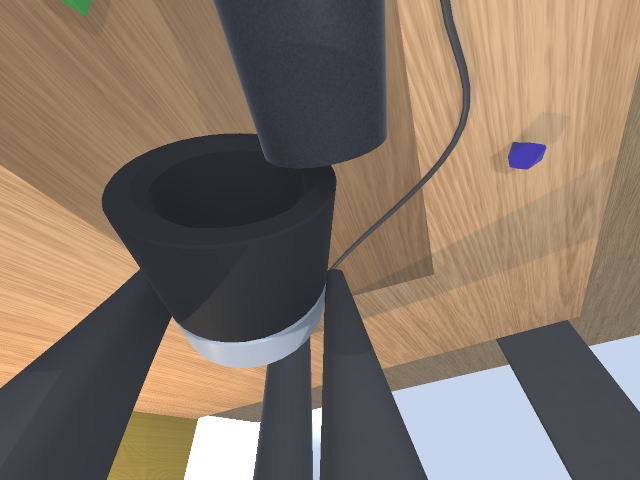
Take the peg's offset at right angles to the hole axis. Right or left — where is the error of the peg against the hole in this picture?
Right
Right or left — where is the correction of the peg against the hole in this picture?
Left
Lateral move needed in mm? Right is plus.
-18.5 mm
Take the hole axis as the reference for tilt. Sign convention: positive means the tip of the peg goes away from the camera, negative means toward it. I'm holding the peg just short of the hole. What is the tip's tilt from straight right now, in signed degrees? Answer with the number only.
-6
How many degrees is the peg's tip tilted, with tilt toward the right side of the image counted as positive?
13°
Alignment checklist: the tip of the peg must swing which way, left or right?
left
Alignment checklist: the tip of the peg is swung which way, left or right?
right
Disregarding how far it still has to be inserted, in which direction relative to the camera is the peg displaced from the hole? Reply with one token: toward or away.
away
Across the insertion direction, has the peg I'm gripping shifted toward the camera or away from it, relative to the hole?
It has shifted away from the camera.
